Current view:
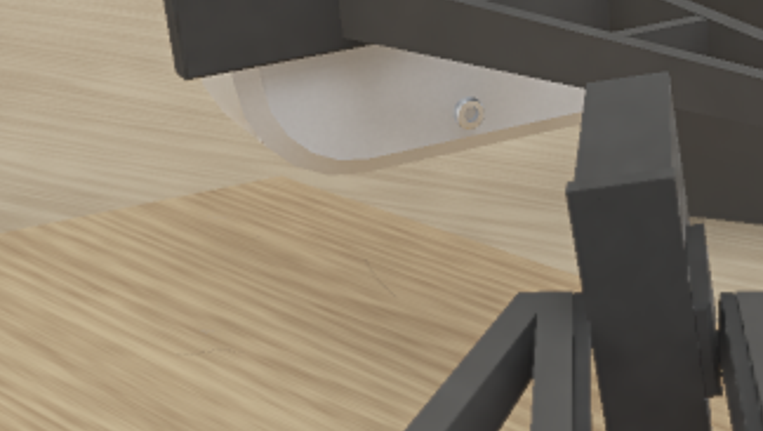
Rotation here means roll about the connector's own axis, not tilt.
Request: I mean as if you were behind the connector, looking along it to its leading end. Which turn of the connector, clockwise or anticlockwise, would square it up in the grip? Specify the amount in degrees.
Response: clockwise, 9.0°
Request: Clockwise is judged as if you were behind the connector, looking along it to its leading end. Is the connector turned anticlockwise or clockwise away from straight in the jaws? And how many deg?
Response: anticlockwise, 9.0°
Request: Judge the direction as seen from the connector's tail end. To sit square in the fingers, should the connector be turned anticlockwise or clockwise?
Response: clockwise
